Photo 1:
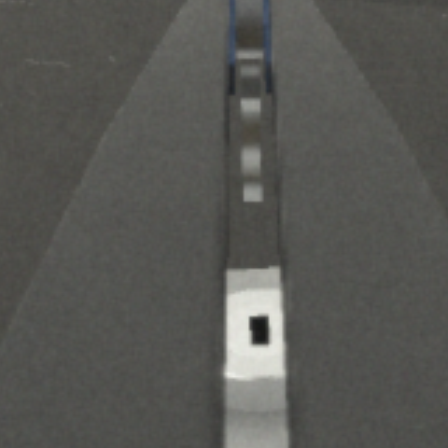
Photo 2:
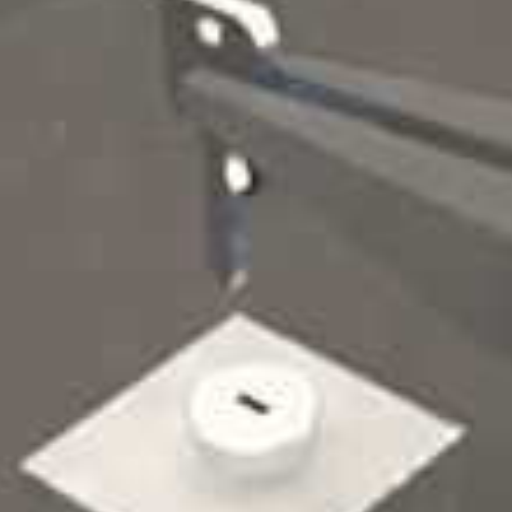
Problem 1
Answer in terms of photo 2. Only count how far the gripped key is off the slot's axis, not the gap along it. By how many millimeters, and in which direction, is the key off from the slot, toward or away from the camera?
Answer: 2 mm away from the camera
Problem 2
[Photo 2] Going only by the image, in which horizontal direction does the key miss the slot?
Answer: Leftward
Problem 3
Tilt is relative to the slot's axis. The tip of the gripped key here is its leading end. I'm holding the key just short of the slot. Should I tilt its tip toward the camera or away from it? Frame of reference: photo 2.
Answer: Away from the camera.
